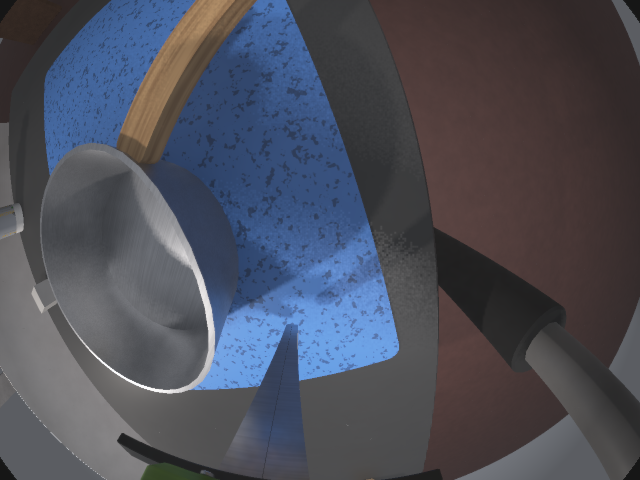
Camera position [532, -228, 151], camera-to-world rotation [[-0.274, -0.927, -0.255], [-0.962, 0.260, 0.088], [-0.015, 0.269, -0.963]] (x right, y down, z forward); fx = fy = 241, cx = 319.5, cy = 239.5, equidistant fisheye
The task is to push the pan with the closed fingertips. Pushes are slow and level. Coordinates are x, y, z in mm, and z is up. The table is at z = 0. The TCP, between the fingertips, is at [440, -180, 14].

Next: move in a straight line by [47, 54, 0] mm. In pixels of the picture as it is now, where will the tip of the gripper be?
[200, 285]

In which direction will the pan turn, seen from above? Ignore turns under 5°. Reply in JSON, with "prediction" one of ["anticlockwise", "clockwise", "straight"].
{"prediction": "straight"}
